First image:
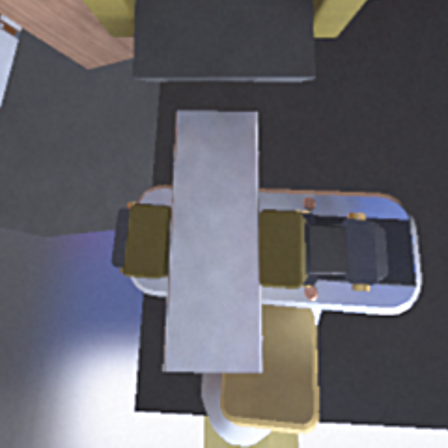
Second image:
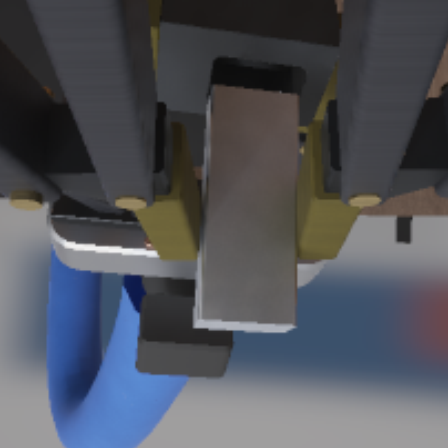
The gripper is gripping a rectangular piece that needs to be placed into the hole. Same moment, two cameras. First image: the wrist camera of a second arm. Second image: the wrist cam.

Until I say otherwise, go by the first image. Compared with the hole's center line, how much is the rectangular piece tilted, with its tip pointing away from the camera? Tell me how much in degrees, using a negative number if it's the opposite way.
15.7
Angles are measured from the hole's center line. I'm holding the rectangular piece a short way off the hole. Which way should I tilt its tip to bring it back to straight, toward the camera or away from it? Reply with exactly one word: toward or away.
toward
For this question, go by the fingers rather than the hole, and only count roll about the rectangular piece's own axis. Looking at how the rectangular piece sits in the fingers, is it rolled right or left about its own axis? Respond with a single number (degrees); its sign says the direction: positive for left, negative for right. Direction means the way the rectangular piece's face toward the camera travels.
-10.1
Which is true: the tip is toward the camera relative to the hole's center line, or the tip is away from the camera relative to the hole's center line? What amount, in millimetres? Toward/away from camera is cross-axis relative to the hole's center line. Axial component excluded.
away, 3 mm
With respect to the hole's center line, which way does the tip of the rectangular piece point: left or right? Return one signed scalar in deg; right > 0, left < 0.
0.8
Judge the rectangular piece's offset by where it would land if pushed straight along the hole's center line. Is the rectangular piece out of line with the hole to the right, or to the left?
right
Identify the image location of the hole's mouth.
(209, 80)
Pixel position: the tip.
(217, 117)
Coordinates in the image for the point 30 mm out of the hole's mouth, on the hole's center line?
(209, 215)
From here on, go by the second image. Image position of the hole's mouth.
(256, 86)
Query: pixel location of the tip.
(251, 103)
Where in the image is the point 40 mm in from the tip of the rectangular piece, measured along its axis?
(244, 284)
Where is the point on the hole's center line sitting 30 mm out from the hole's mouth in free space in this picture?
(258, 191)
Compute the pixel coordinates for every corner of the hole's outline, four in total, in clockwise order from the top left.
(214, 56), (308, 69), (293, 112), (206, 101)
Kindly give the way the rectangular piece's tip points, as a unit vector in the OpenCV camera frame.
[0.04, -0.95, 0.30]
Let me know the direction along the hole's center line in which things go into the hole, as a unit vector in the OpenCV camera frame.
[0.00, -0.84, 0.55]
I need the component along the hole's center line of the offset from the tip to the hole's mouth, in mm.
9 mm
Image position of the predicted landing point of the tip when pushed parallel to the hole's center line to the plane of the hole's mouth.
(251, 74)
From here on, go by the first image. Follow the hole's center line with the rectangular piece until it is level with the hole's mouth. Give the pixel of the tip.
(217, 80)
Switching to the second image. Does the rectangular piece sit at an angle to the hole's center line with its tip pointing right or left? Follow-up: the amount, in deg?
right, 2.6 deg
